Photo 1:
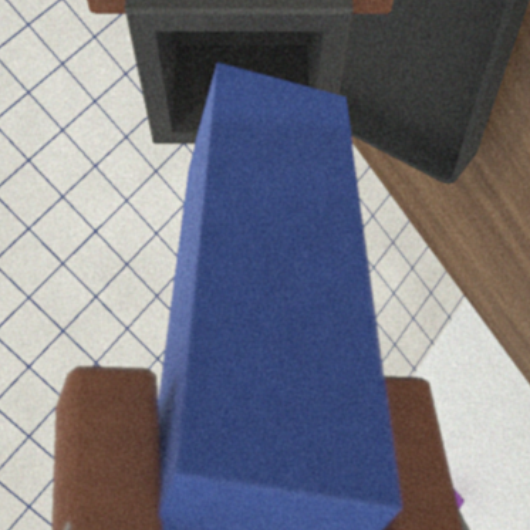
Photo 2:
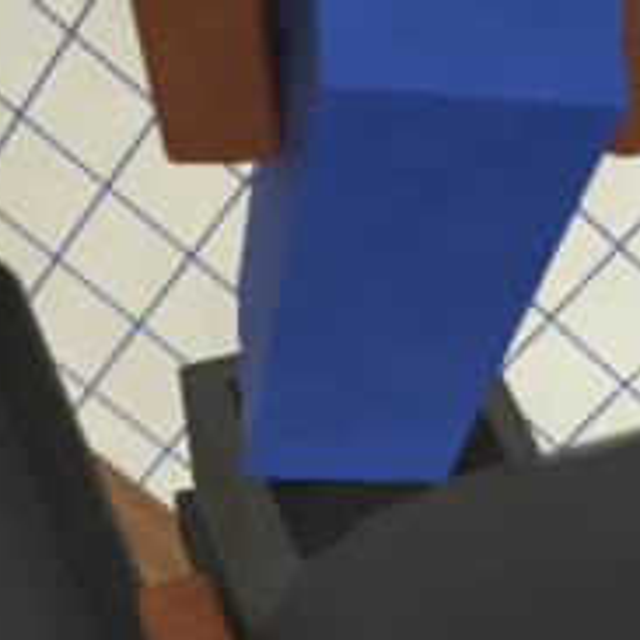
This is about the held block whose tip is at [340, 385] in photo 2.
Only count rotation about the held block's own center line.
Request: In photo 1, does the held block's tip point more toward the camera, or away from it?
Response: Away
